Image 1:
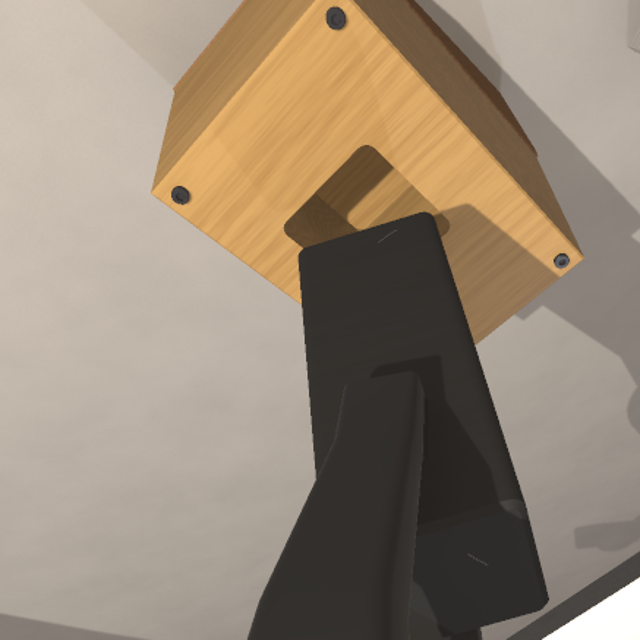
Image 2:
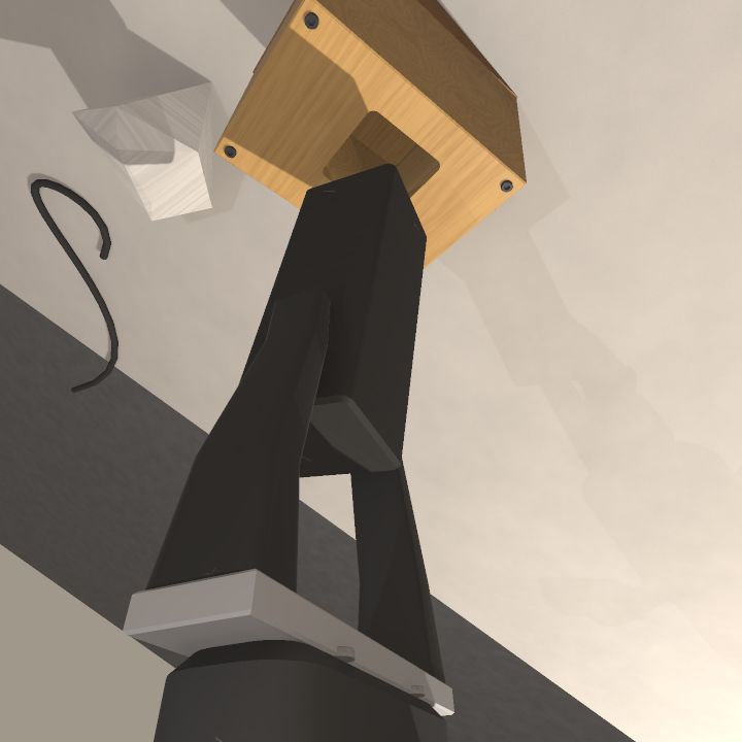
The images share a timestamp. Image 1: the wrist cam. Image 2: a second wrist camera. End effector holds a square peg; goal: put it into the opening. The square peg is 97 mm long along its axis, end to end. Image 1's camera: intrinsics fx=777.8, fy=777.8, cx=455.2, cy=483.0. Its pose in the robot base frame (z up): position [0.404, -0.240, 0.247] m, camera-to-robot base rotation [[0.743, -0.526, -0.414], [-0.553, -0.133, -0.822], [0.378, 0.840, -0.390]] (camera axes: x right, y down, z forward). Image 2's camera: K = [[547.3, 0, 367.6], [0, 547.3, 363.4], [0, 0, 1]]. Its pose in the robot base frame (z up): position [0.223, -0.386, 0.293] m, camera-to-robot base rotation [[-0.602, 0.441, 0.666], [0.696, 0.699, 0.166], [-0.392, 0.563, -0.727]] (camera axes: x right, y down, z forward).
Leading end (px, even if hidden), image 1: (383, 286)
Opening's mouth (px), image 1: (368, 227)
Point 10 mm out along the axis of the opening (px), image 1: (370, 245)
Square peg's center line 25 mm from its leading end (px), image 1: (395, 344)
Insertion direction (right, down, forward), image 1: [-0.15, -0.73, 0.67]
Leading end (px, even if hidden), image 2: (367, 215)
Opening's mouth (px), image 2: (380, 169)
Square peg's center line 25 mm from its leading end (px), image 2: (357, 260)
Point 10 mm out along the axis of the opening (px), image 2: (377, 183)
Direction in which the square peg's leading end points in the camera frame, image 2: [0.14, -0.78, 0.61]
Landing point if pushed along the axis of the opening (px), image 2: (376, 169)
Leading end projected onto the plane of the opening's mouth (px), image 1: (374, 227)
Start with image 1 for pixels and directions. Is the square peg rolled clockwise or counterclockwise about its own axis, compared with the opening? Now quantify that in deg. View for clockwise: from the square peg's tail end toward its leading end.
28.6° clockwise
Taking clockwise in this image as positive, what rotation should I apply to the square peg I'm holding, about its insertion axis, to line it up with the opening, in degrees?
-28.6°
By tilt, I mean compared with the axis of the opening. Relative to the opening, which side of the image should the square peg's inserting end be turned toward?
Right
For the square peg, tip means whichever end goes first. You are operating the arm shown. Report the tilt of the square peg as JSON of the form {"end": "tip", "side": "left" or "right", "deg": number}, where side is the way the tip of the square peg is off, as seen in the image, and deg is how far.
{"end": "tip", "side": "left", "deg": 1.8}
